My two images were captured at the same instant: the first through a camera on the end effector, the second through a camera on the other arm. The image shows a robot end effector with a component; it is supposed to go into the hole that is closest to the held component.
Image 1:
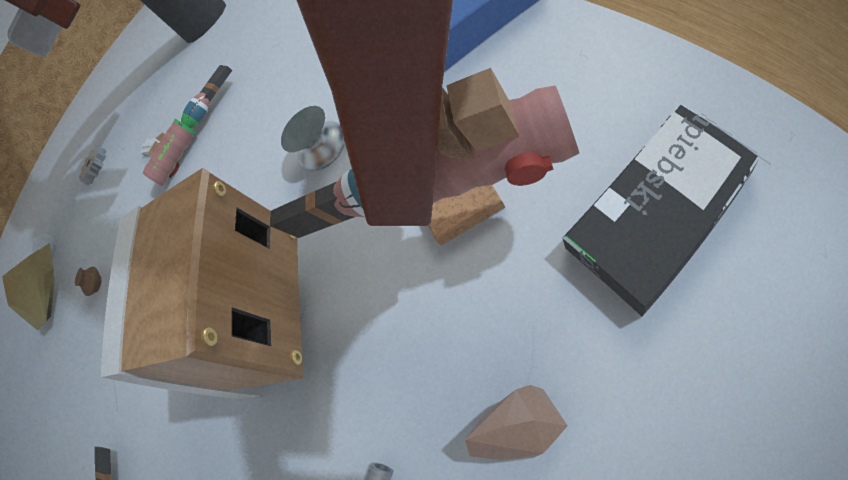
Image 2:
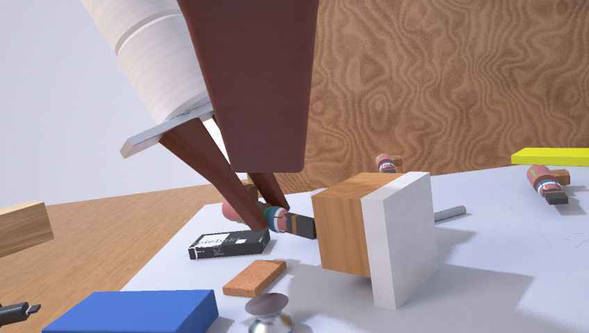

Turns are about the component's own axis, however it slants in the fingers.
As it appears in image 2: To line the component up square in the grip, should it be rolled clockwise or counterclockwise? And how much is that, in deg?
14.4° counterclockwise
